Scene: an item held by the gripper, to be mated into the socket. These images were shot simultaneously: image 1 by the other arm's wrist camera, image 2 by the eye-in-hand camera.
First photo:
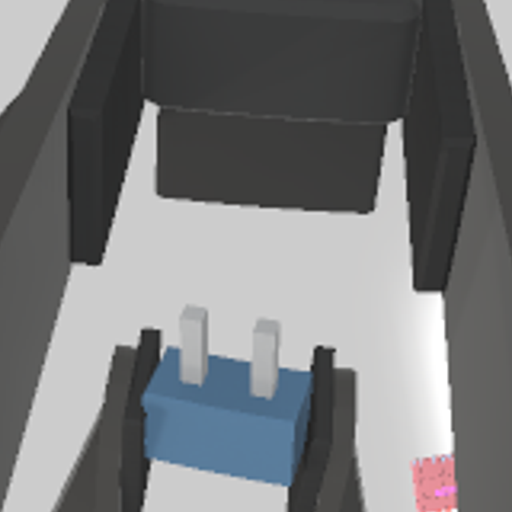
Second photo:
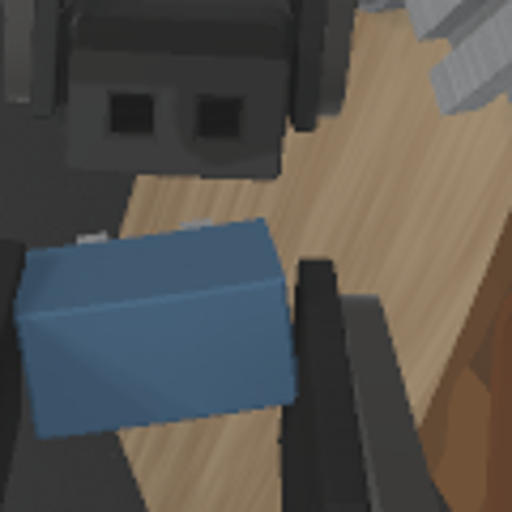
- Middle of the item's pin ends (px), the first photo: (230, 320)
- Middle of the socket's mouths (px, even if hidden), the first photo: (267, 170)
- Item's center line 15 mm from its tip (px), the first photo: (228, 408)
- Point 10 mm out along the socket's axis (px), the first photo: (260, 242)
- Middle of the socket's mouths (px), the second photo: (176, 118)
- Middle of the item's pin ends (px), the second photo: (145, 242)
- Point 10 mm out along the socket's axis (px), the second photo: (177, 157)
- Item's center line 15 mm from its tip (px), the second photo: (154, 317)
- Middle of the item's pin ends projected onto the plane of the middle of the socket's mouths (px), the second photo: (148, 133)
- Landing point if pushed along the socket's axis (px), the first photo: (243, 157)

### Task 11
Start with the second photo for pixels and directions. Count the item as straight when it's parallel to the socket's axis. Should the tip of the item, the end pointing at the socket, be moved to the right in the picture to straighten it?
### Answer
Yes

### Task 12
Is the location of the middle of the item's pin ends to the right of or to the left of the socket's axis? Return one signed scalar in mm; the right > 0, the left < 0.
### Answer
-2.5

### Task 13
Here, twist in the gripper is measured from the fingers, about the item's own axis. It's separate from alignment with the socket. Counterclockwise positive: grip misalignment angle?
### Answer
+11°

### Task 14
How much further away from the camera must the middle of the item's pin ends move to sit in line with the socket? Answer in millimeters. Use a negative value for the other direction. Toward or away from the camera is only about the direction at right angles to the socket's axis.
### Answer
-1.5

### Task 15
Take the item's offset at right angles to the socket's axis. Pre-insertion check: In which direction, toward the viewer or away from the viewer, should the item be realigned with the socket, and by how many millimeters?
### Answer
Toward the viewer, 1.5 mm

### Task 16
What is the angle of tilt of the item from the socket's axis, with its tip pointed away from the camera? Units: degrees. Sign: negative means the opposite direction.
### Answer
4

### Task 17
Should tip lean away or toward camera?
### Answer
toward

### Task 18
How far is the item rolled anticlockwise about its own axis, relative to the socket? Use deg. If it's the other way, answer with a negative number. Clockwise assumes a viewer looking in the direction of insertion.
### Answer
11

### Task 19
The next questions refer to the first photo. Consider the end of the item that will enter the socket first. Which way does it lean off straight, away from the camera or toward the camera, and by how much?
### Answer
Away from the camera, 5°

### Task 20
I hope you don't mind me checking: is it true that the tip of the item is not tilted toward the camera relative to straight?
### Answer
Yes
